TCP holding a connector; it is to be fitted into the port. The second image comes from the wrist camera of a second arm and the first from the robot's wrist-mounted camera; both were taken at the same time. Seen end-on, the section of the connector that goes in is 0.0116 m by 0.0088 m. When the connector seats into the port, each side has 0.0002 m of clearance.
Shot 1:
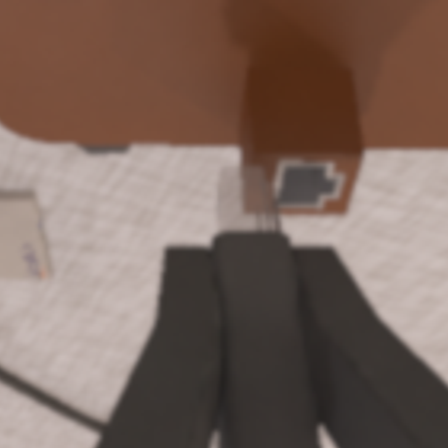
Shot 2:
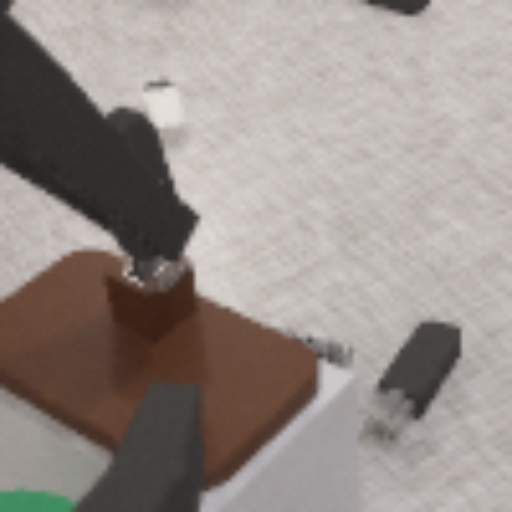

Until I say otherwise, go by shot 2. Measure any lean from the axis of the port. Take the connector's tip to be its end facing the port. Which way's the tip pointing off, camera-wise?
Away from the camera.
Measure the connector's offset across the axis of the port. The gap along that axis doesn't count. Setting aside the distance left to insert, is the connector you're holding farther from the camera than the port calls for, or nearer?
Nearer
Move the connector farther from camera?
Yes
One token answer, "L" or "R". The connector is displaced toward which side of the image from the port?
R
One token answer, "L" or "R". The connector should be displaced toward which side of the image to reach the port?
L
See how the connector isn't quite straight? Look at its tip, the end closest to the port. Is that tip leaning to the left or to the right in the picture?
Right
